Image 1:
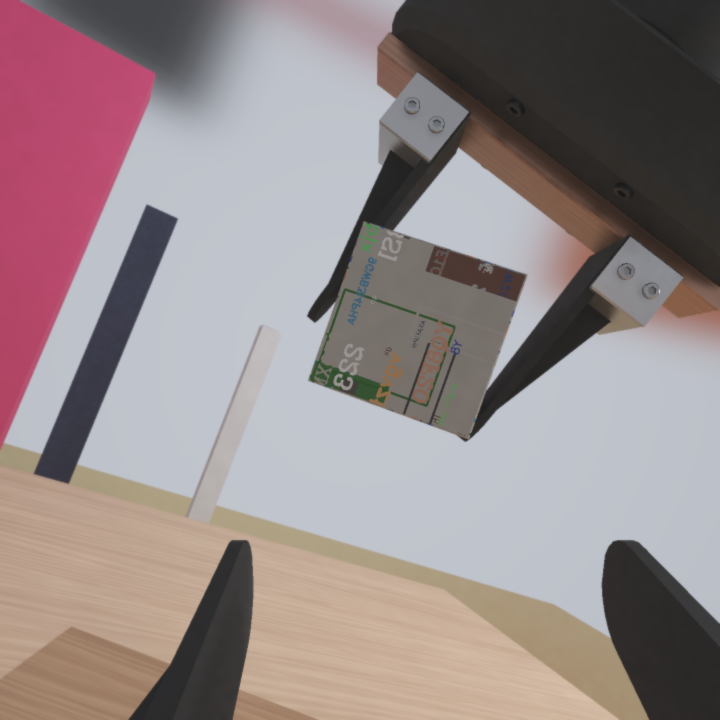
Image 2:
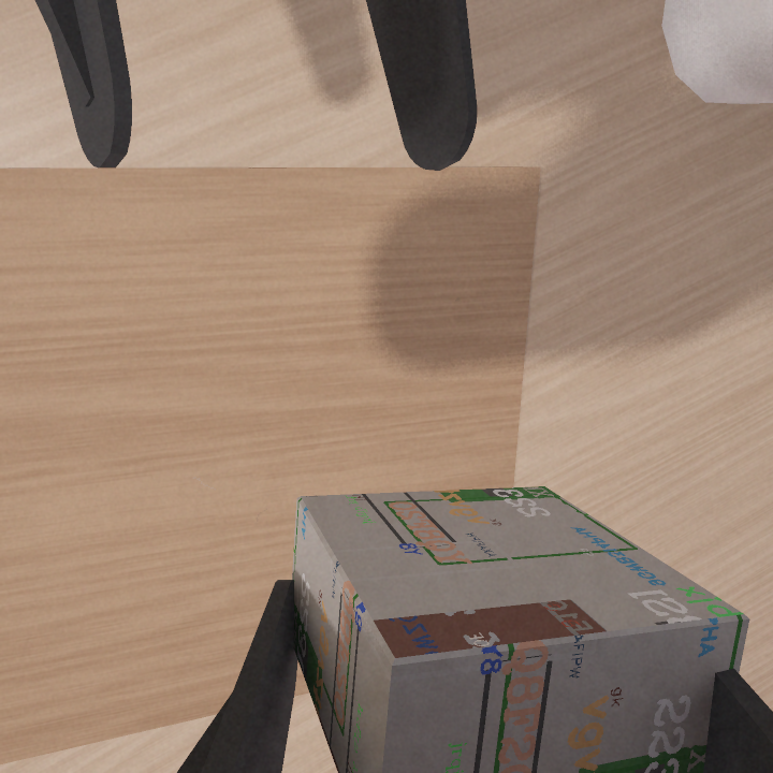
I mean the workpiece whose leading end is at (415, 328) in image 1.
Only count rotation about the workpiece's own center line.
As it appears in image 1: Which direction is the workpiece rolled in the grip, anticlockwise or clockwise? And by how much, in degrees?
19 degrees anticlockwise
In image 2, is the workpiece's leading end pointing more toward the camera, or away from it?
toward
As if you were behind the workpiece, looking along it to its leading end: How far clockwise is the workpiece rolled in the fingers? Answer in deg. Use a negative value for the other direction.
19
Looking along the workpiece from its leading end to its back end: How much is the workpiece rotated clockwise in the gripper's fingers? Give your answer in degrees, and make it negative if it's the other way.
-19
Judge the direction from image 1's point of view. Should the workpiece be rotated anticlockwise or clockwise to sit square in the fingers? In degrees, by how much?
19 degrees clockwise
